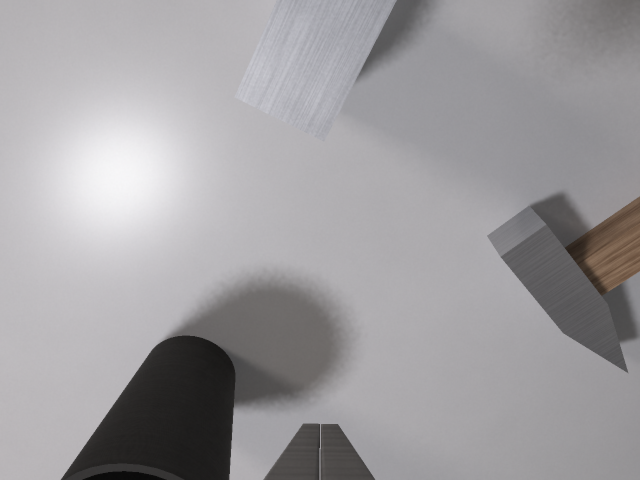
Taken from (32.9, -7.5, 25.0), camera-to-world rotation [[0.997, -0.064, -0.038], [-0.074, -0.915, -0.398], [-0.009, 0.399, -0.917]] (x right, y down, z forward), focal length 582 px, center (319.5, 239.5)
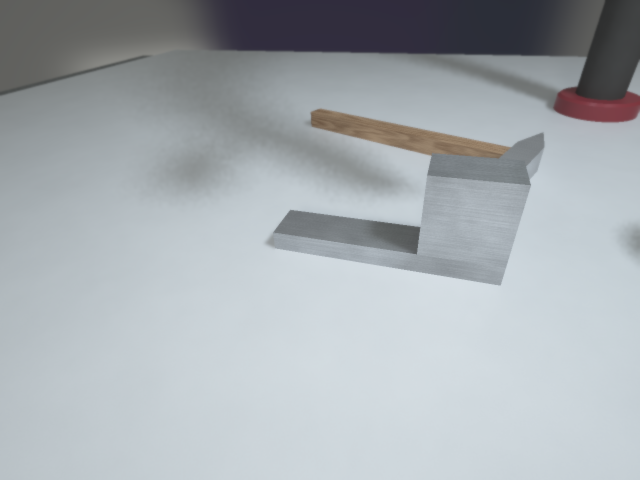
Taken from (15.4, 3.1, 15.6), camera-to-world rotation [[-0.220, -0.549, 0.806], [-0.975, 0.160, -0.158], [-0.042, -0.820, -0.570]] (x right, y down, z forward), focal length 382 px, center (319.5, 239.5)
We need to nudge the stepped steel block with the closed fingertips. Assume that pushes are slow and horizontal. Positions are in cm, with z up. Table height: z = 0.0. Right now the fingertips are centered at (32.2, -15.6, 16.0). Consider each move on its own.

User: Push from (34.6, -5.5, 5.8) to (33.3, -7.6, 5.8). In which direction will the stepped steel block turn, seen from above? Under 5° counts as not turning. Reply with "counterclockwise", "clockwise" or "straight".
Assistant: straight

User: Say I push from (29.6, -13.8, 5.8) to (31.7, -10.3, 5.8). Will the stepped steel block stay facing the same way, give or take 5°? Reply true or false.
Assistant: true

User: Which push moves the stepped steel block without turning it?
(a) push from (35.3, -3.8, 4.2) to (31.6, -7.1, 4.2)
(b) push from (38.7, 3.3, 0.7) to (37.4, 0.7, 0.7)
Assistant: (b)
